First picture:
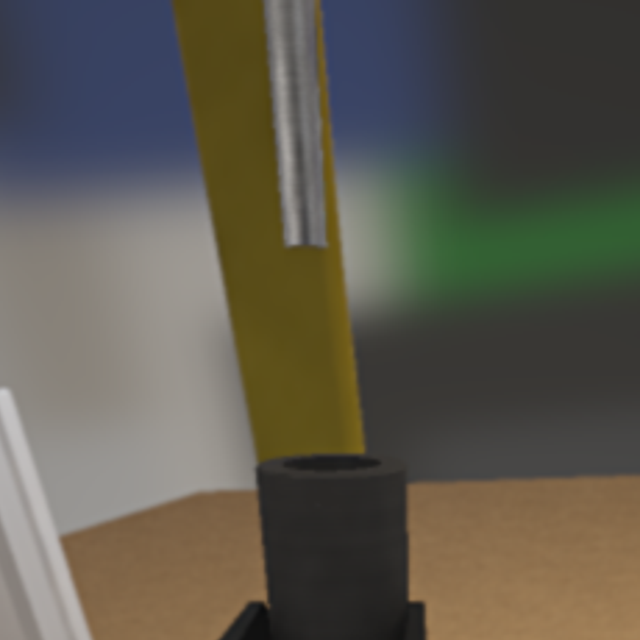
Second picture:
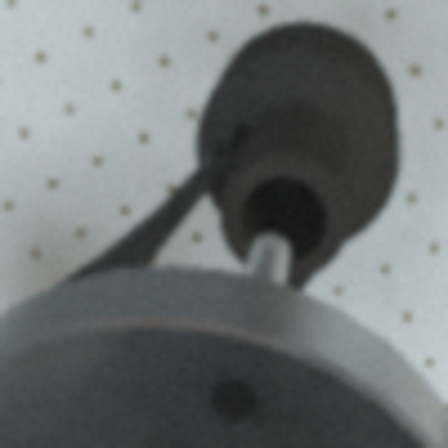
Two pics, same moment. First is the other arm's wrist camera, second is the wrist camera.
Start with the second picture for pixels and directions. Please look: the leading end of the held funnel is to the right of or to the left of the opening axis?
left

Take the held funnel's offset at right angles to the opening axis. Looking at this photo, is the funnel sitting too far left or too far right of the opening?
It's sitting too far left.
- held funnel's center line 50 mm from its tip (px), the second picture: [230, 410]
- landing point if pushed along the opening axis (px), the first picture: [319, 460]
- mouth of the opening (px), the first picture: [331, 463]
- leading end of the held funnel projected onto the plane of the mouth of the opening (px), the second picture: [283, 199]
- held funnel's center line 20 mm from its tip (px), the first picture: [292, 49]
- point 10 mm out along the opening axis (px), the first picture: [327, 385]
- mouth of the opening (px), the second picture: [284, 220]
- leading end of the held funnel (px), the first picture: [305, 247]

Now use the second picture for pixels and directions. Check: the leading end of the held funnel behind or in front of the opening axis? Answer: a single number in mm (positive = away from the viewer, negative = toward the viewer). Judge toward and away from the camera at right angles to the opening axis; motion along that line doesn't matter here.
-3.1

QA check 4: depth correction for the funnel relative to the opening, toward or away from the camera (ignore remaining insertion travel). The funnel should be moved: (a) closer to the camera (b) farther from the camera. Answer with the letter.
b
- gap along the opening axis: 26.2 mm
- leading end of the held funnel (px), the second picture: [270, 253]

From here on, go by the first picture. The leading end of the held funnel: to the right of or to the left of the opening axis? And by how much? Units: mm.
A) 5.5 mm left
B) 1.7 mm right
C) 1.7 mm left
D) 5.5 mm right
C

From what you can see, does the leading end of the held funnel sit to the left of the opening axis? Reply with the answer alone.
yes
